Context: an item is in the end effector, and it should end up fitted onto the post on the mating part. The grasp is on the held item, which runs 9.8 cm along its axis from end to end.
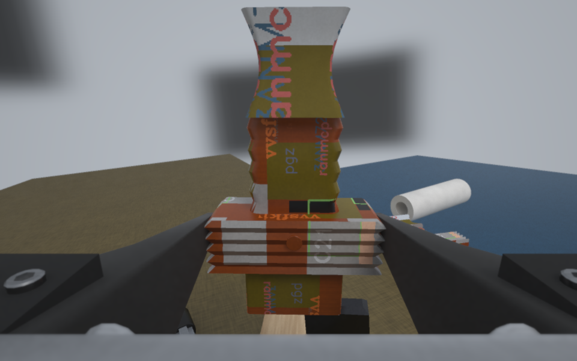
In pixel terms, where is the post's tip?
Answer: [335, 301]

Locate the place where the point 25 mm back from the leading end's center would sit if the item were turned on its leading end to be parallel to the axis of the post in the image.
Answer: [288, 238]

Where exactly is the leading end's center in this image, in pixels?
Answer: [293, 297]

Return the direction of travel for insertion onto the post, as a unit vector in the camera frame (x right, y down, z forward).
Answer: [0.09, 0.97, 0.22]

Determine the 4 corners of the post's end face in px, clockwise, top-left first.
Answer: [310, 296], [362, 298], [362, 306], [309, 304]

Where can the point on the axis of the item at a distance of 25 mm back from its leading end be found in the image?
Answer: [294, 239]

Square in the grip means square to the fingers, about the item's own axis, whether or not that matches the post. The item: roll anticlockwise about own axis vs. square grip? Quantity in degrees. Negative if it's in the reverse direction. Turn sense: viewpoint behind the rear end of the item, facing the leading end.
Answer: -1

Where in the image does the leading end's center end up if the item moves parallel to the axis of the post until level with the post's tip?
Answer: [294, 303]

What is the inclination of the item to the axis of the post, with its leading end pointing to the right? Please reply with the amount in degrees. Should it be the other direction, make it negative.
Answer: -5

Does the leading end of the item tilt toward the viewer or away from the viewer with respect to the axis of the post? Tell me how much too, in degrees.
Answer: 3° away

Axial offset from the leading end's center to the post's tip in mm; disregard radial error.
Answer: 2 mm

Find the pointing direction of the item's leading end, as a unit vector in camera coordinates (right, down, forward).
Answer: [0.00, 0.96, 0.27]

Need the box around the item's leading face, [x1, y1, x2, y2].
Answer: [246, 282, 341, 316]

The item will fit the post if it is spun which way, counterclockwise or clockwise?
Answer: clockwise

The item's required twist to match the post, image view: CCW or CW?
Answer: CW

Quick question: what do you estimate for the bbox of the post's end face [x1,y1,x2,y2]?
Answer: [309, 296, 362, 306]

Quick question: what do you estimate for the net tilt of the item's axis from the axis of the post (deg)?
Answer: 6
